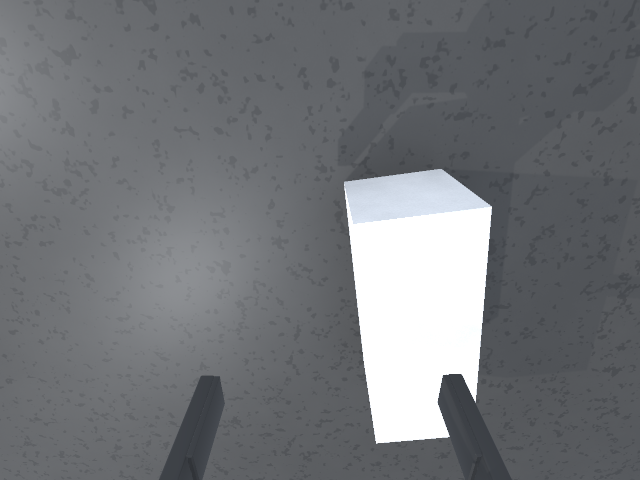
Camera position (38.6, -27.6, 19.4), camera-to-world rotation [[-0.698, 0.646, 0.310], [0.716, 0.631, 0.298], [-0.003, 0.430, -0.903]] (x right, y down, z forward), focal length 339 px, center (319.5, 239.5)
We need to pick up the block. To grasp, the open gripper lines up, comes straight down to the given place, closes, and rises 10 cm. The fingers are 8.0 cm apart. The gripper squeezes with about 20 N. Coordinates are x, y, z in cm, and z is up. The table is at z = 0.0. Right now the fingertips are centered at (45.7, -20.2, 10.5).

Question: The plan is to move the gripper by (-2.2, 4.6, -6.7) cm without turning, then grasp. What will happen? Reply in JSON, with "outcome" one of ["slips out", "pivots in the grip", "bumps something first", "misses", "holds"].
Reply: {"outcome": "holds"}

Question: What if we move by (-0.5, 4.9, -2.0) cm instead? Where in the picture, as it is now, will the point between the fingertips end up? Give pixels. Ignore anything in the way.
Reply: (412, 400)
